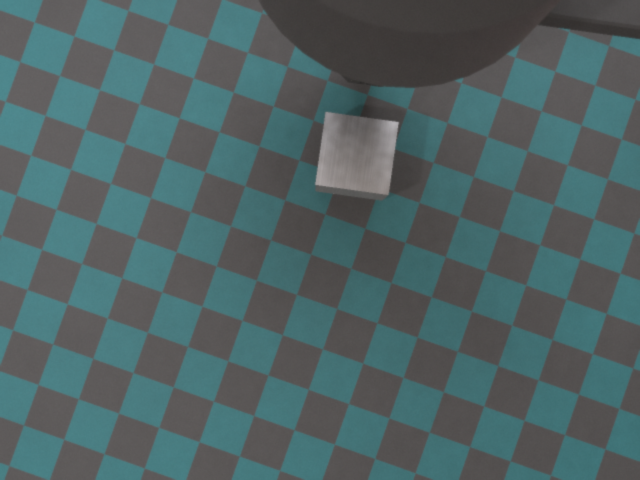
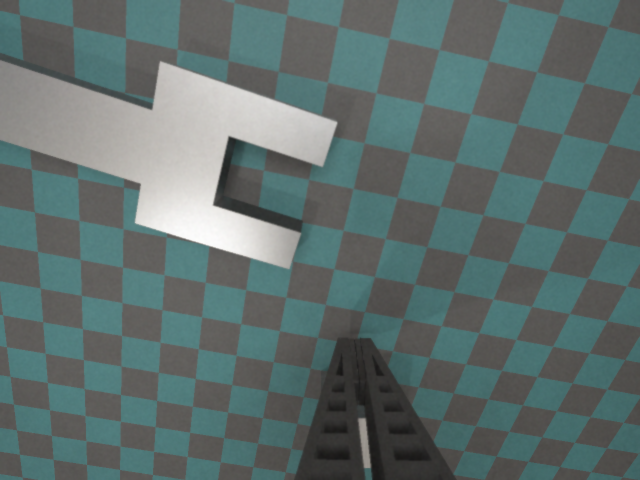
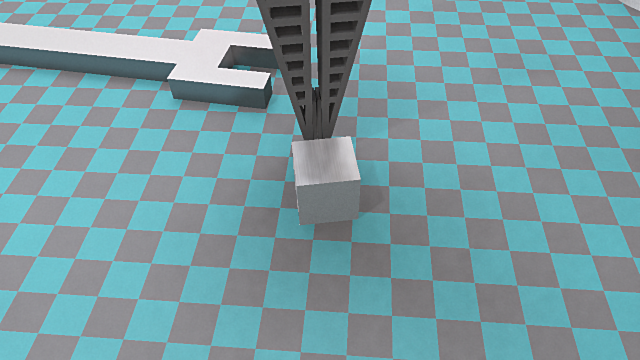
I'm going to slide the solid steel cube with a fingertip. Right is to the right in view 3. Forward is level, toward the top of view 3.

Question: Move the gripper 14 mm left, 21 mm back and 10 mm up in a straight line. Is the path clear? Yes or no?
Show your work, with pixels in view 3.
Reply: Path of the gripper's tip: (316, 133) to (277, 151)
Height above the table: 10 mm to 20 mm
After 17 mm, a finger hits the solid steel cube at (297, 141).
Answer: No
